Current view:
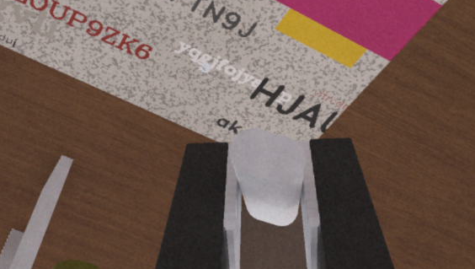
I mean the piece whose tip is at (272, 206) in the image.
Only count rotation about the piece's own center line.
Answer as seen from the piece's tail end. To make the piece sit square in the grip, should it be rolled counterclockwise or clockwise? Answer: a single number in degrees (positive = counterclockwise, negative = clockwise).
19

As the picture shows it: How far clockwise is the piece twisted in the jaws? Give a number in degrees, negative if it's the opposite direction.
19

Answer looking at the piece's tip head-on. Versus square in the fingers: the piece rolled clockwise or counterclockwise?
counterclockwise
